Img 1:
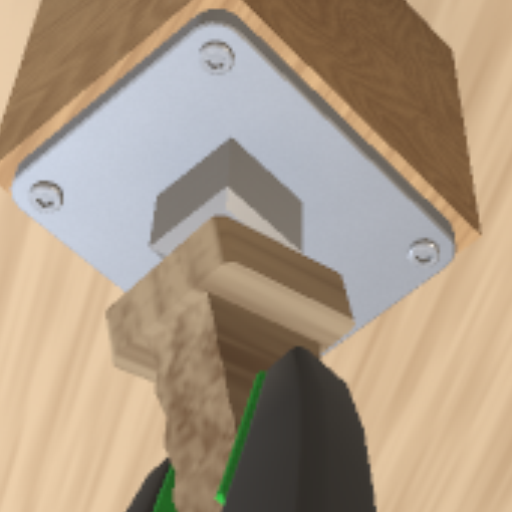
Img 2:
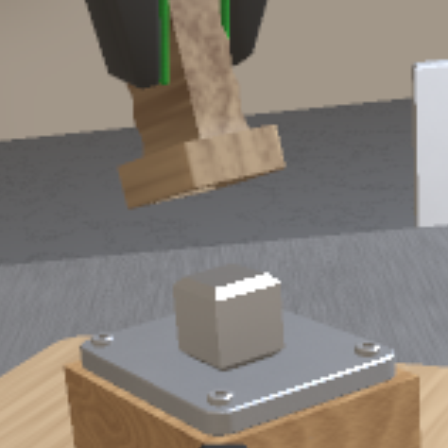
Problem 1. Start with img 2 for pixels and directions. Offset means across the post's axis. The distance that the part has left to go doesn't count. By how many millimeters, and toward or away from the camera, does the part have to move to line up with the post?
7.7 mm away from the camera.
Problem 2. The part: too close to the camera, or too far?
Too close
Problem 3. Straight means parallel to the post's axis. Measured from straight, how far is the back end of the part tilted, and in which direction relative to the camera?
15°, away from the camera
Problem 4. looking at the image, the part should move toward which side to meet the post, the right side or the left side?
the right side
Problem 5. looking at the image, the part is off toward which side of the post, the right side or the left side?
the left side
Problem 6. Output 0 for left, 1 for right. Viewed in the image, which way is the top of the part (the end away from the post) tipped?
0
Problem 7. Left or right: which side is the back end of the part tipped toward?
Left
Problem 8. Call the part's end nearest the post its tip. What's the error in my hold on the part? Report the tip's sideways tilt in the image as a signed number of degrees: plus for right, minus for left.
8°
